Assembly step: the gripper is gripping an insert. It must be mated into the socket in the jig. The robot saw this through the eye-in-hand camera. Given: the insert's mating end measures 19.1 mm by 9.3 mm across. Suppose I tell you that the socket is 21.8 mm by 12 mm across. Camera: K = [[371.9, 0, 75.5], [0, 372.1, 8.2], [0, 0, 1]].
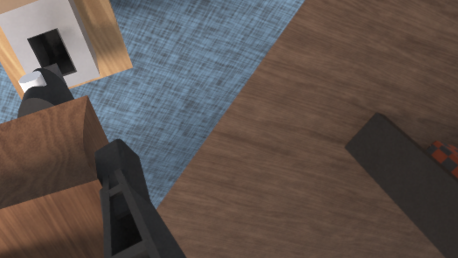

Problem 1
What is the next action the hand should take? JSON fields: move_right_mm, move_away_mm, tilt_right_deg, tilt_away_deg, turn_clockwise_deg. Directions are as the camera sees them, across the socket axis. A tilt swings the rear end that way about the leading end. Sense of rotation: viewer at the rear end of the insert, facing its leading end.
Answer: {"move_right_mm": -0.9, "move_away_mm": -0.6, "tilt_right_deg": 0, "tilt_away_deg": 0, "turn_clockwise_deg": 0}

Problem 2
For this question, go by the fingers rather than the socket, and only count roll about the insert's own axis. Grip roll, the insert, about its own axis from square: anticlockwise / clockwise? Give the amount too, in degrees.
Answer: Clockwise, 18°

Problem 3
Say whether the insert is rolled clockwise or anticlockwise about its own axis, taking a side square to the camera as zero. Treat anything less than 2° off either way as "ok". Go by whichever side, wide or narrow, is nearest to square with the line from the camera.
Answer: Anticlockwise

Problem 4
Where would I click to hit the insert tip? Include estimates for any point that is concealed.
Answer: (55, 75)

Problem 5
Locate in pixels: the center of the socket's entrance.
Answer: (52, 55)

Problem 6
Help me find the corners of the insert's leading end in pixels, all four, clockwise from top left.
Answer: (44, 67), (56, 63), (66, 83), (54, 87)

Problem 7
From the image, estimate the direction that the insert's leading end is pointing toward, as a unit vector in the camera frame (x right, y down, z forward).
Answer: [-0.06, -0.44, 0.90]

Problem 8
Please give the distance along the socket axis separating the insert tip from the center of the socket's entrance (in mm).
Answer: 13 mm

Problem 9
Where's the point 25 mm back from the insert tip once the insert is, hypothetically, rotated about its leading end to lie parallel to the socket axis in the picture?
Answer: (56, 121)

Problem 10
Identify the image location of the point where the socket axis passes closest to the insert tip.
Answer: (53, 74)

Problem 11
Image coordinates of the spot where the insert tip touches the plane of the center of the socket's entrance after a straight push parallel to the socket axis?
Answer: (55, 56)

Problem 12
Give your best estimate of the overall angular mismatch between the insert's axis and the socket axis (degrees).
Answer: 0°
